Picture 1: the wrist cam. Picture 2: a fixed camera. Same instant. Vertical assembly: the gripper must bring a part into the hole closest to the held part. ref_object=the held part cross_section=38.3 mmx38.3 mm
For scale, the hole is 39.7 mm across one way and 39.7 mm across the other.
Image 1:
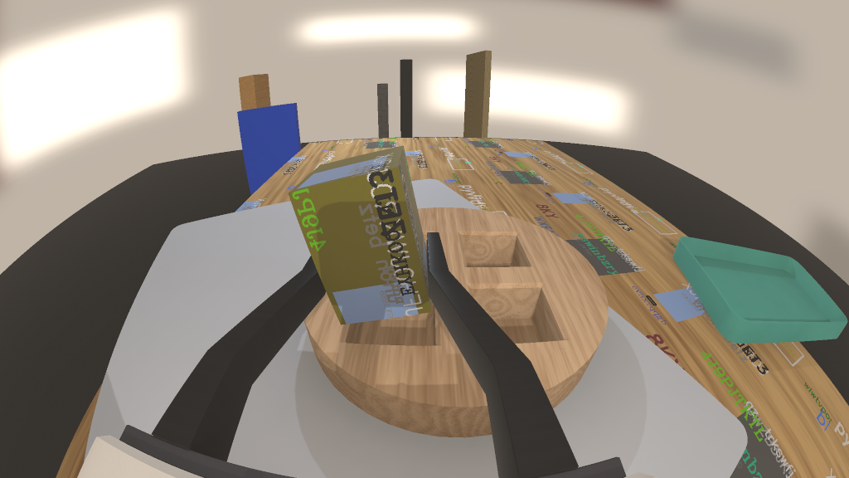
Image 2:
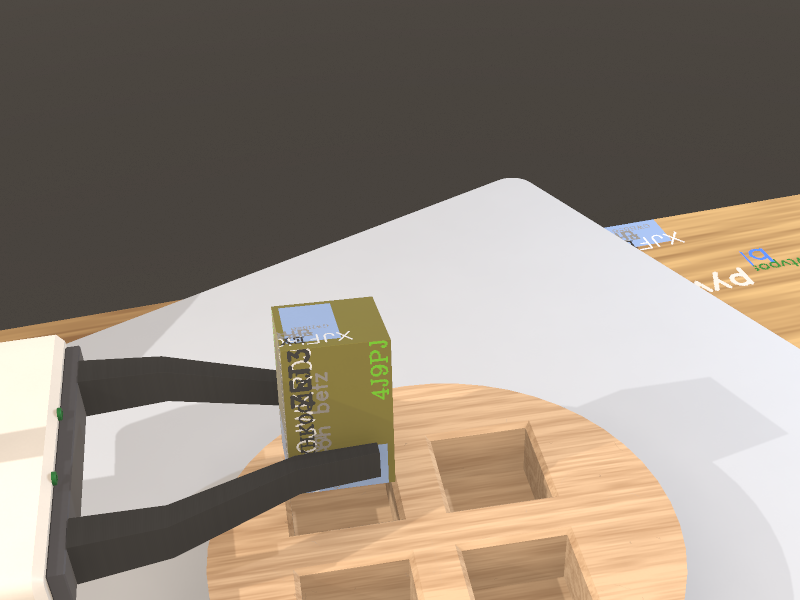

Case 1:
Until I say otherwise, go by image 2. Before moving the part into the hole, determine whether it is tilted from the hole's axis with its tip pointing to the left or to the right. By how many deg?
Left, 2°

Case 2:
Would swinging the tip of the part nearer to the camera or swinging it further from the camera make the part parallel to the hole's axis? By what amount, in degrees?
Further, 12°

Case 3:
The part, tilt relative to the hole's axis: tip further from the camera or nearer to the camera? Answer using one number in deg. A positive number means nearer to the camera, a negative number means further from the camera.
12

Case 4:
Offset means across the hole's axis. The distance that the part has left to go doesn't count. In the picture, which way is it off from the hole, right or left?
left

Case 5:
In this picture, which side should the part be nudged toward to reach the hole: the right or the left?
It should be nudged toward the right.
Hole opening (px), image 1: [393, 310]
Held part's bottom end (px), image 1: [388, 291]
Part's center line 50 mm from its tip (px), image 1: [357, 186]
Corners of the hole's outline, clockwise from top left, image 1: [359, 284], [434, 285], [436, 342], [344, 339]
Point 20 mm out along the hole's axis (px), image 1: [390, 276]
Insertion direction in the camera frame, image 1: [-0.01, 0.87, 0.49]
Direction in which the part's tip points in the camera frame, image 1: [0.19, 0.87, 0.45]
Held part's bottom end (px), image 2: [336, 460]
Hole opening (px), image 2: [340, 486]
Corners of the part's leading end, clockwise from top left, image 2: [281, 441], [377, 429], [395, 481], [291, 495]
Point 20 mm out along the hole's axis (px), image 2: [337, 448]
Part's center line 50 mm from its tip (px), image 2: [329, 343]
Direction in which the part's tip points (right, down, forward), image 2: [0.03, 0.91, 0.40]
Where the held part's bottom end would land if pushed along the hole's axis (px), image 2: [338, 483]
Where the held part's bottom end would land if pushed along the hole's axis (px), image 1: [390, 311]

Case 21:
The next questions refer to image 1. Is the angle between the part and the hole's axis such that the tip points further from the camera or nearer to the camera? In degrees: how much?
Nearer, 4°

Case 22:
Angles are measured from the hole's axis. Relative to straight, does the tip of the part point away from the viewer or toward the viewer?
toward
